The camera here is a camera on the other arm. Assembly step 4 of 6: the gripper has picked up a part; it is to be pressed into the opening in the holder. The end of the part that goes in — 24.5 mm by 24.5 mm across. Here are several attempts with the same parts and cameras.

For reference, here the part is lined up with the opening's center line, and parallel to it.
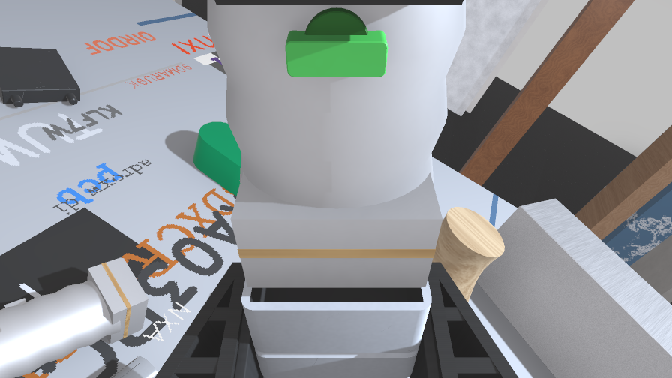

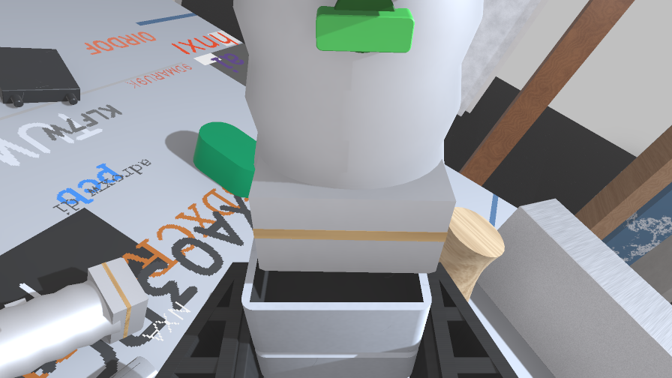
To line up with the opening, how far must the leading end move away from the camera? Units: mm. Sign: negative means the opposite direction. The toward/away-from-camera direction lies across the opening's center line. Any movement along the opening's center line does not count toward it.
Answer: -1.9
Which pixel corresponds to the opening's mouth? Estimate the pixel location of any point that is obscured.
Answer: [336, 237]
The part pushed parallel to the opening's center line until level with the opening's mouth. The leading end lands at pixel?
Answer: [345, 228]

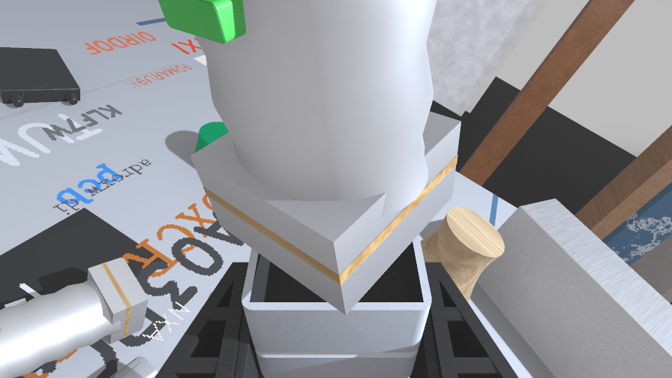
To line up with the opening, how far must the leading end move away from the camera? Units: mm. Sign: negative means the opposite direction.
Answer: +2.1
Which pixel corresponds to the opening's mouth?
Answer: [336, 237]
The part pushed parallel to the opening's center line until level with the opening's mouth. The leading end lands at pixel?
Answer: [336, 246]

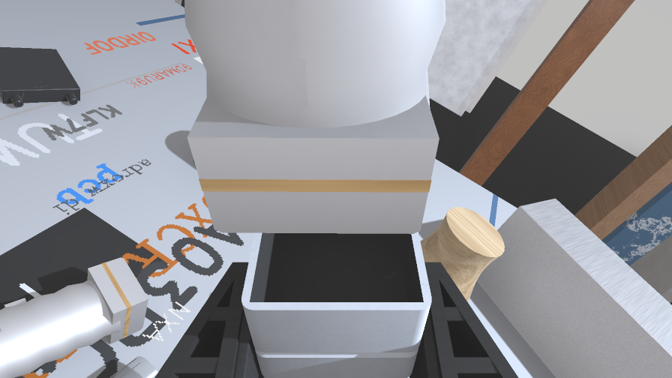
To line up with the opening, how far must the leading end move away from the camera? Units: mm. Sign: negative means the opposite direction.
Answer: -0.1
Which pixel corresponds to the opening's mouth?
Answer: [336, 237]
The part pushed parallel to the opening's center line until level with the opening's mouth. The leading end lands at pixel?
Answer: [323, 236]

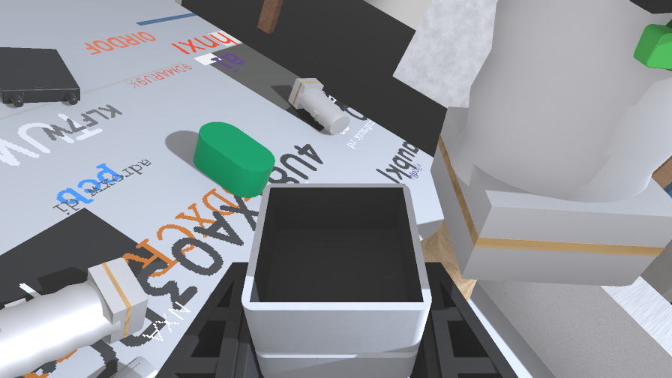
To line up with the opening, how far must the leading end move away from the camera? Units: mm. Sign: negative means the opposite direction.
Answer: -10.0
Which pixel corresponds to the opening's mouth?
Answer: [336, 237]
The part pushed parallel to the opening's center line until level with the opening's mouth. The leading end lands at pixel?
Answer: [512, 232]

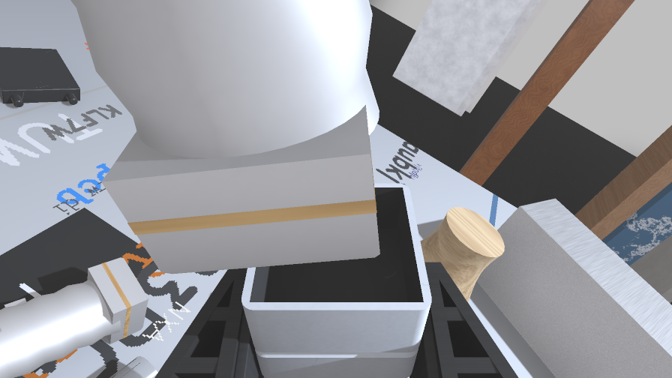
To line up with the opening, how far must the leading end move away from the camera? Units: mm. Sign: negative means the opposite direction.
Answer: +4.4
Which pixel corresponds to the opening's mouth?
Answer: [336, 237]
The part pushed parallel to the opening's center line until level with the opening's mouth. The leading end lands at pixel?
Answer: [290, 261]

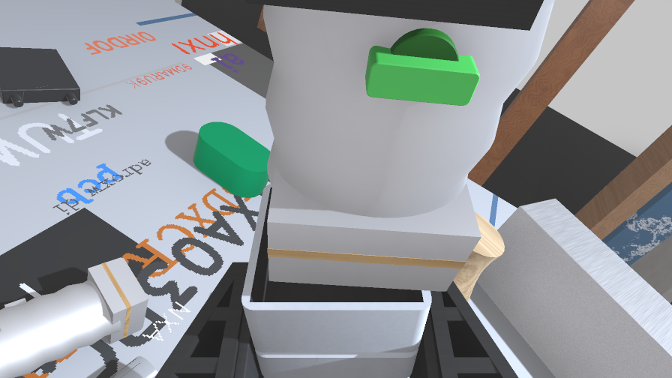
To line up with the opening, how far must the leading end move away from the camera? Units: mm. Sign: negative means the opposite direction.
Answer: -0.1
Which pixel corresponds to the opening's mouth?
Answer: [336, 237]
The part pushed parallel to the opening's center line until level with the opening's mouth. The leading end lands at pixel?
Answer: [354, 237]

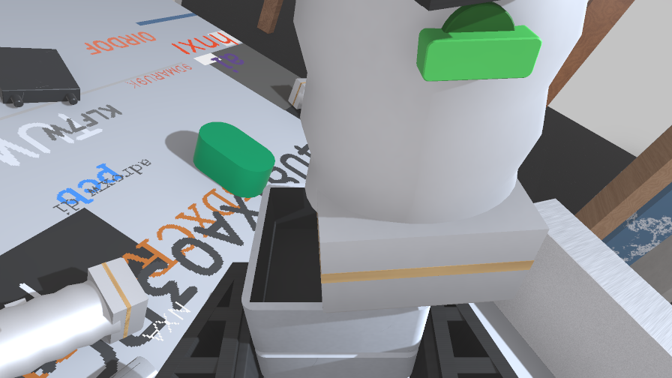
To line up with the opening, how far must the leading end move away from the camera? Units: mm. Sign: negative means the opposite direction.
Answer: +3.2
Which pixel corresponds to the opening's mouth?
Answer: [336, 237]
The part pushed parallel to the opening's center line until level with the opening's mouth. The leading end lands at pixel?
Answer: [397, 257]
